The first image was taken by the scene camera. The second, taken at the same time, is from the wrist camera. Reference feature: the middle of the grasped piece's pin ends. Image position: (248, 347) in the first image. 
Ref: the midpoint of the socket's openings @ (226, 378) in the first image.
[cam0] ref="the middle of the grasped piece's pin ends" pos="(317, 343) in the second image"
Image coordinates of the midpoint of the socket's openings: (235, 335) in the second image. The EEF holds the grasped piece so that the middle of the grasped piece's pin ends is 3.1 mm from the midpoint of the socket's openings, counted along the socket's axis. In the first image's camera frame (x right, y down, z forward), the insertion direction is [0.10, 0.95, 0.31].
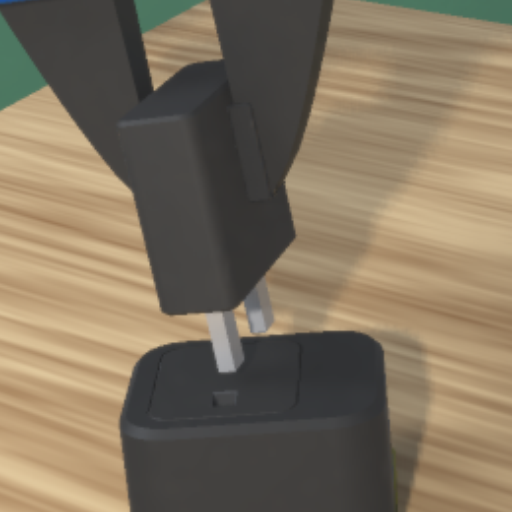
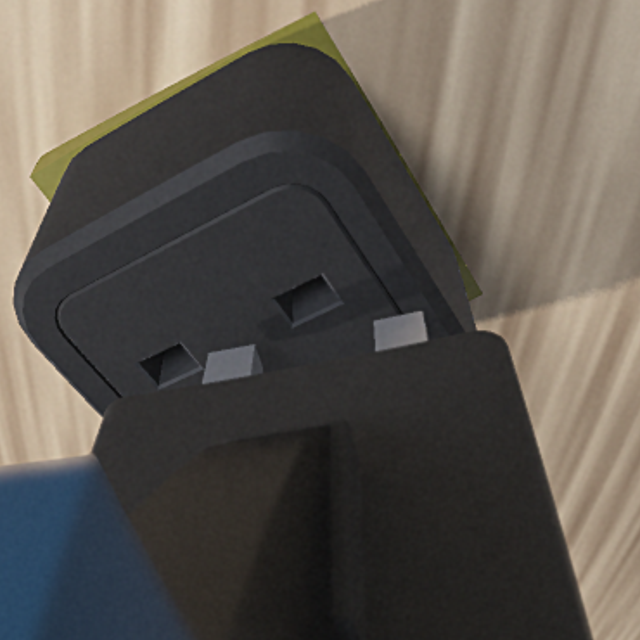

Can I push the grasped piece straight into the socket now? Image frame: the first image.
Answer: No. Swing the grasped piece's tail end 6° right, pivoting on its tip. Turn it 16° counterclockwise, as seen from its tail end. Shift the grasped piece 5.6 mm left and 9.3 mm closer to the camera. Then slide it straight in.
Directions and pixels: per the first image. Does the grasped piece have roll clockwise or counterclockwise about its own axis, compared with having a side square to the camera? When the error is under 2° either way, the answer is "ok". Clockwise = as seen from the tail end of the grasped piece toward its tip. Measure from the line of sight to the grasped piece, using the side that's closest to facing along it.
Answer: clockwise
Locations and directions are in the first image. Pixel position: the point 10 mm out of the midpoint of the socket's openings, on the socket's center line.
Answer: (222, 337)
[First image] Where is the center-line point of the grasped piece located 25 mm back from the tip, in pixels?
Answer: (224, 247)
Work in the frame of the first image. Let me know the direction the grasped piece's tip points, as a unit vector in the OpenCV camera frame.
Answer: [0.21, 0.93, 0.29]
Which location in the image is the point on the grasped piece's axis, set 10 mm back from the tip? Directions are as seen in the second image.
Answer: (316, 388)
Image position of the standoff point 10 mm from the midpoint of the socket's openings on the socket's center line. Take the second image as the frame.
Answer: (232, 385)
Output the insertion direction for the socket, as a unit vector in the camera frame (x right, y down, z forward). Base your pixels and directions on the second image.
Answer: [-0.06, -0.48, 0.88]
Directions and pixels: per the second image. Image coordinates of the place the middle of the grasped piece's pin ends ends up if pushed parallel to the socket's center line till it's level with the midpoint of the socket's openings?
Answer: (316, 328)
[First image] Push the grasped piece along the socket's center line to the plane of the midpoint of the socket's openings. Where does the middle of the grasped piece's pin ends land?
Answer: (249, 360)
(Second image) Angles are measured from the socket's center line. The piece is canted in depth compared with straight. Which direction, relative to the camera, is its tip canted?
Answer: Away from the camera
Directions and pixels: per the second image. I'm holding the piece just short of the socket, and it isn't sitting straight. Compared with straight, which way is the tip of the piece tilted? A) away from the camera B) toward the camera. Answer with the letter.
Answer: A
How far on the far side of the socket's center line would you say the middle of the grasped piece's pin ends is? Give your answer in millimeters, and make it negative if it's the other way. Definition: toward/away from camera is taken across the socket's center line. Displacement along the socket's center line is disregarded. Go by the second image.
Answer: -1.3
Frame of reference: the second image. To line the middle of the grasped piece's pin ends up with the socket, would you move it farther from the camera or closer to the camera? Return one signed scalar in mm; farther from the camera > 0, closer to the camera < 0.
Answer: 1.3
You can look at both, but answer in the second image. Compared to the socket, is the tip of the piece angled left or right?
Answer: Right.
